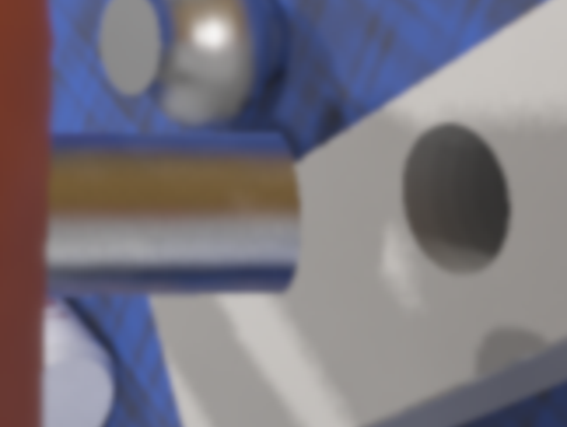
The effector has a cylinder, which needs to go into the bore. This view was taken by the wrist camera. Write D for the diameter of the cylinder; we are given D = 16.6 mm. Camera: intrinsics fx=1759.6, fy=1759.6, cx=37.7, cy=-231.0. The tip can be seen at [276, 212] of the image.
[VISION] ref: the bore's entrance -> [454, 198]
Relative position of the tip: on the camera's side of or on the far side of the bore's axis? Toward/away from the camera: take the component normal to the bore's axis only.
far side
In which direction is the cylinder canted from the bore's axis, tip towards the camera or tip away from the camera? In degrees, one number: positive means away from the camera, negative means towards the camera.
-22
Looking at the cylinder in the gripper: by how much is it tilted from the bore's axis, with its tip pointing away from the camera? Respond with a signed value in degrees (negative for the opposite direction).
-22
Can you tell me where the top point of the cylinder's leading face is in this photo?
[273, 132]
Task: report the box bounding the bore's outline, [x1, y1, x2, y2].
[402, 122, 510, 275]
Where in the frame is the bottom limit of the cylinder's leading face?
[280, 293]
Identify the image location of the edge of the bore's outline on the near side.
[509, 193]
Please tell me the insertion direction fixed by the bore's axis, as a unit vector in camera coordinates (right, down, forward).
[0.85, 0.06, 0.53]
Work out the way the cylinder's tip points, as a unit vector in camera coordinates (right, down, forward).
[0.99, 0.03, 0.16]
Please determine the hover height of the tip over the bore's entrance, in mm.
25.0
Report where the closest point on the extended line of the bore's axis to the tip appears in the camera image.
[282, 213]
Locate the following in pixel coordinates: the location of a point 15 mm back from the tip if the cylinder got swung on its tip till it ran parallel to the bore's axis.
[162, 222]
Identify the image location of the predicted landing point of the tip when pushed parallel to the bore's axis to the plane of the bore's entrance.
[448, 197]
